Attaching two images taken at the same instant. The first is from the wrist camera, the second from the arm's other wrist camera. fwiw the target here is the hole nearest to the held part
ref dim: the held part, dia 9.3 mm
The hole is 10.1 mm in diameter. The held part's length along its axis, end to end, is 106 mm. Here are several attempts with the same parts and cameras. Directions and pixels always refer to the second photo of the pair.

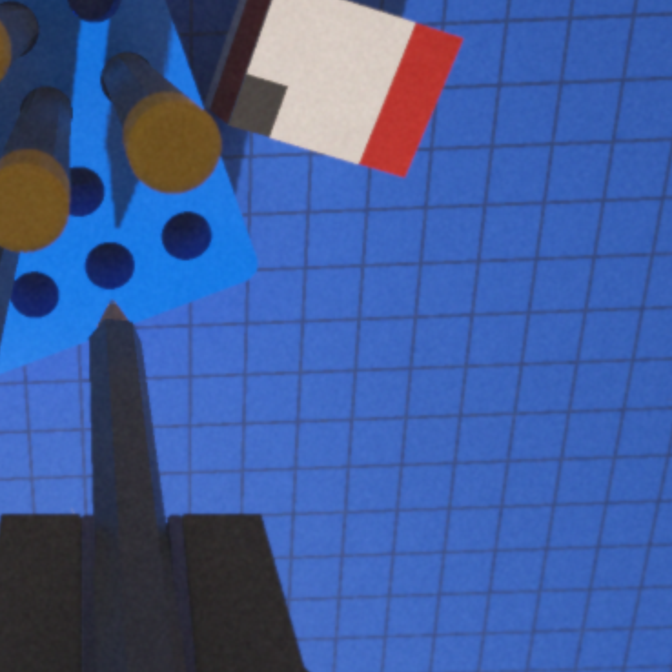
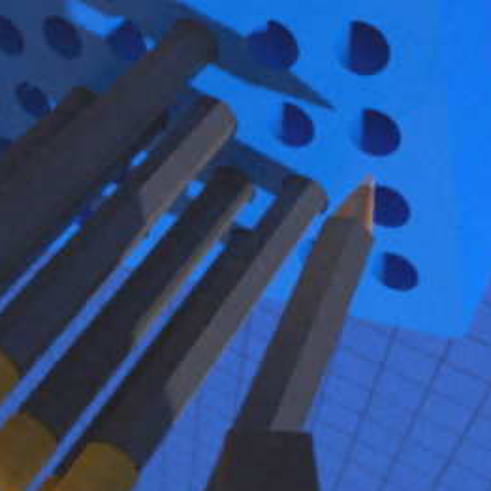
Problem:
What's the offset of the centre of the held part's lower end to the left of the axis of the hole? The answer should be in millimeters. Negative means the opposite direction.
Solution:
-3.7
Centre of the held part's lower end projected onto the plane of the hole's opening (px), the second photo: (393, 141)
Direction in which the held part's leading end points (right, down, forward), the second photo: [0.39, -0.67, 0.63]

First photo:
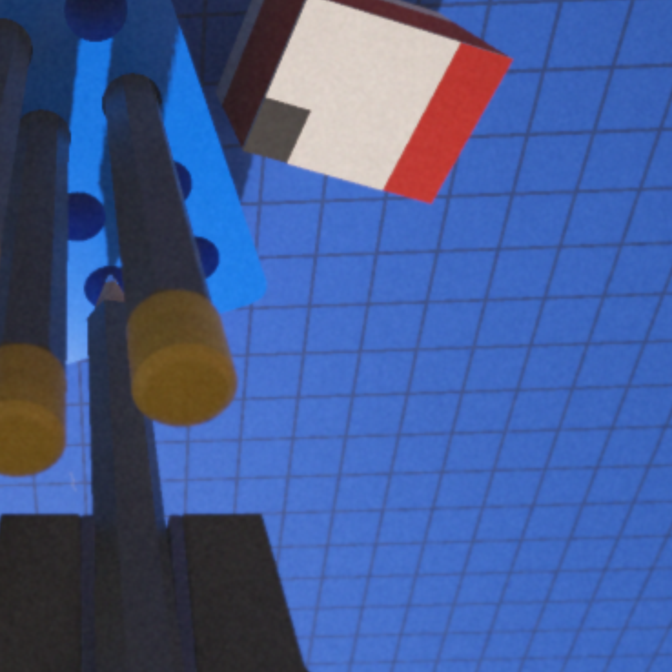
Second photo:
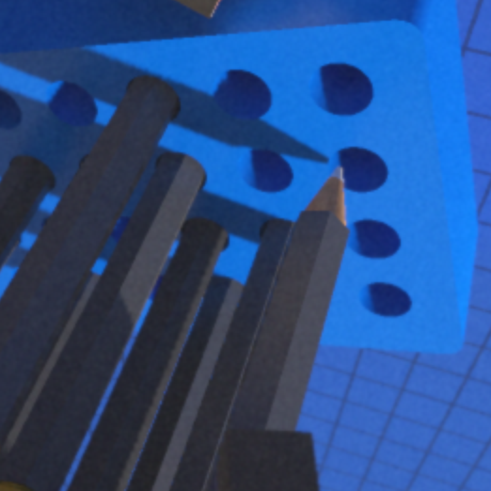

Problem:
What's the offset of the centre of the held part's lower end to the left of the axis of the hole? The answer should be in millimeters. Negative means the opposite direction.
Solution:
3.0

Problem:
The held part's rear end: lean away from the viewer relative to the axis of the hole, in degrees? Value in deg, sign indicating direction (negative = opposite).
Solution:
0
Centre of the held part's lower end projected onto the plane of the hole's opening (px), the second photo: (340, 165)
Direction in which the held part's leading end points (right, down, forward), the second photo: [0.31, -0.70, 0.65]

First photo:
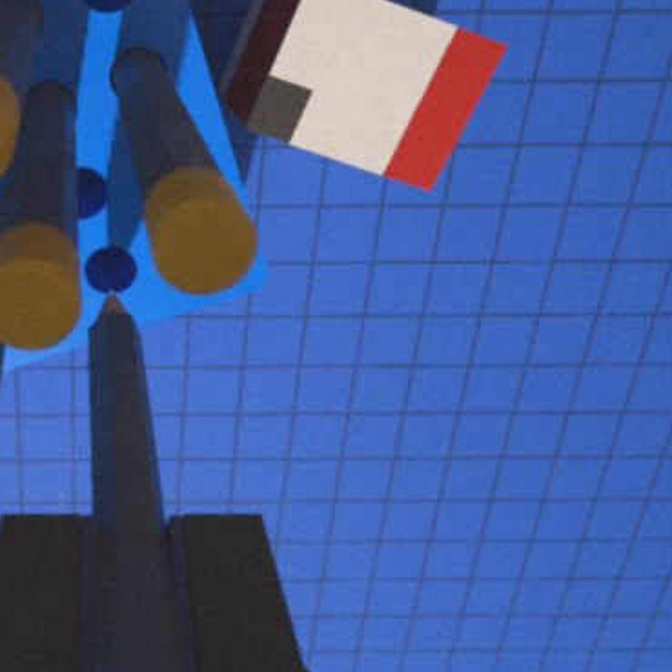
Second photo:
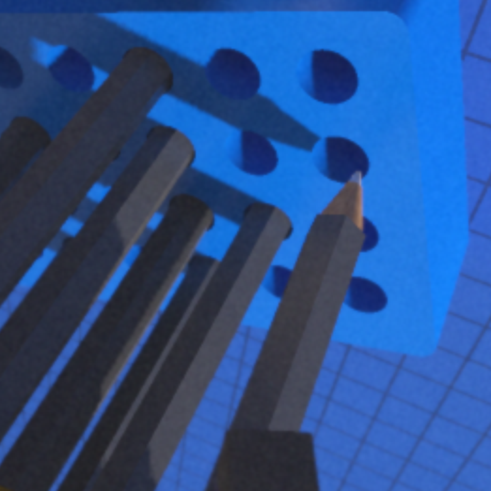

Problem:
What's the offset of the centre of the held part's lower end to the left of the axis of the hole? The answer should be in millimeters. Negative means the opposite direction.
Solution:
-3.7

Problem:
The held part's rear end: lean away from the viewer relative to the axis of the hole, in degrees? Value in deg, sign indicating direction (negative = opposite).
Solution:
0
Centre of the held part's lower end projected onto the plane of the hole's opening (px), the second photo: (361, 167)
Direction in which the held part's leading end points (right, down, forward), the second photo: [0.36, -0.68, 0.63]

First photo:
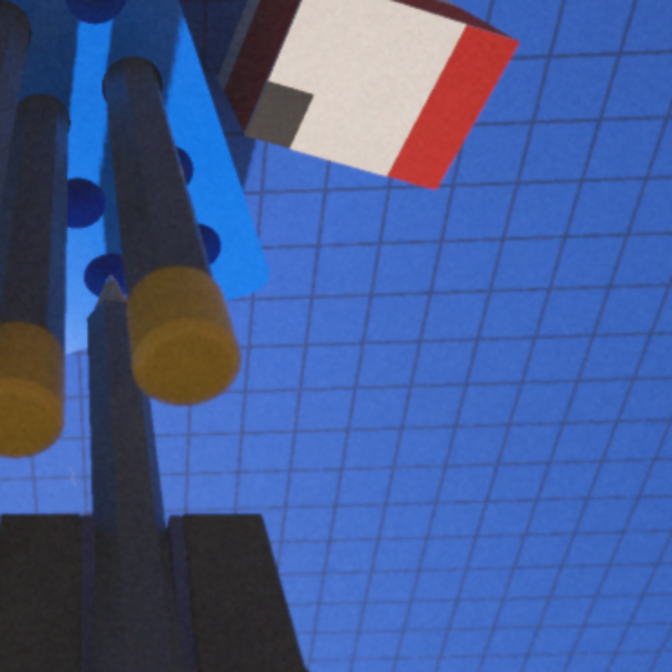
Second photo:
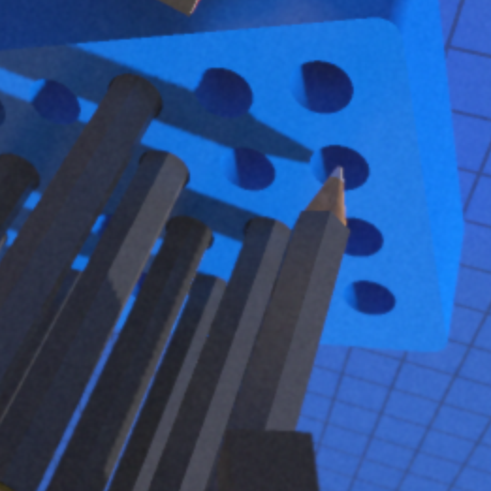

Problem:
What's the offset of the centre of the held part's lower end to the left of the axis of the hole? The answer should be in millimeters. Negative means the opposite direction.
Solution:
0.0

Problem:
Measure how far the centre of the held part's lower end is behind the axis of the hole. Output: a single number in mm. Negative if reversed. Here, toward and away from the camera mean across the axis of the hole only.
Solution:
0.0

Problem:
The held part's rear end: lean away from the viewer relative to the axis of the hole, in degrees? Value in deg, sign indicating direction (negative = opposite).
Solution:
0
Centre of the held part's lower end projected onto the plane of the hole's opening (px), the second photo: (339, 168)
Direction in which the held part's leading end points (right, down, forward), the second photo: [0.31, -0.70, 0.65]
